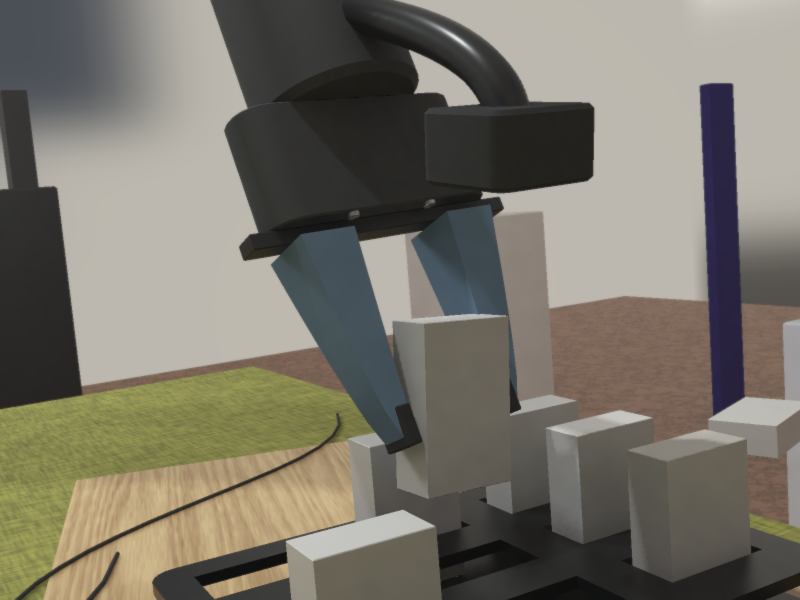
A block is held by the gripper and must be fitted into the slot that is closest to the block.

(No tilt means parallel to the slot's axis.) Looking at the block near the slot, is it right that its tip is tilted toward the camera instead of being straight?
Yes
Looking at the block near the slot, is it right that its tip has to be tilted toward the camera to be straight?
No
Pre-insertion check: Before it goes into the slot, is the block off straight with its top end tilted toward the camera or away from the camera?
Its top end is tilted 3° away from the camera.
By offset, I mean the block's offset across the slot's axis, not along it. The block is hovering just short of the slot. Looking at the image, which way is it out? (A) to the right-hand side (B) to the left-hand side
B
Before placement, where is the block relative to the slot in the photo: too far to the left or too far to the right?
It's too far to the left.
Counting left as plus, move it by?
-3.6 mm
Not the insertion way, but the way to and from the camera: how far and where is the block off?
4.9 mm too far from the camera
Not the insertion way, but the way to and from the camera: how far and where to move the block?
4.9 mm closer to the camera
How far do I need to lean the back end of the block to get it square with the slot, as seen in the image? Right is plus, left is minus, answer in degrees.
-3°
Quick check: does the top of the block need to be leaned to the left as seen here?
Yes.
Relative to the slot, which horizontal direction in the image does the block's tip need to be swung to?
Right
